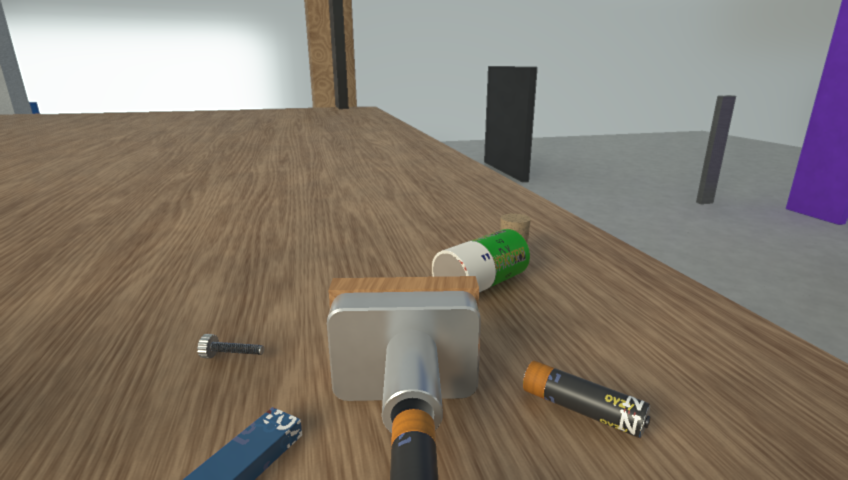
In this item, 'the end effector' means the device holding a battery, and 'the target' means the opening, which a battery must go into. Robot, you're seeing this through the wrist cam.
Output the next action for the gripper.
It's lined up and straight, so slide it straight in.
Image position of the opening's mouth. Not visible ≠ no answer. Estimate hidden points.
[412, 415]
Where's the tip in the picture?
[413, 425]
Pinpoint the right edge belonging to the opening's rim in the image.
[434, 415]
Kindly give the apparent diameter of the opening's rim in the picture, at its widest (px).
44 px
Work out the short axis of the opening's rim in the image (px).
35 px
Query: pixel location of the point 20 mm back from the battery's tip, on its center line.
[414, 473]
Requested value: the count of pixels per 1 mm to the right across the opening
2.9
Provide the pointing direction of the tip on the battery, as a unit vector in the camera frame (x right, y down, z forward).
[-0.04, -0.34, 0.94]
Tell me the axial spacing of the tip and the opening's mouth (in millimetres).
4.8 mm
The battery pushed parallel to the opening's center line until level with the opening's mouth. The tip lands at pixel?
[413, 415]
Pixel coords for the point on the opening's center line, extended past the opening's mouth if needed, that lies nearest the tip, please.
[412, 425]
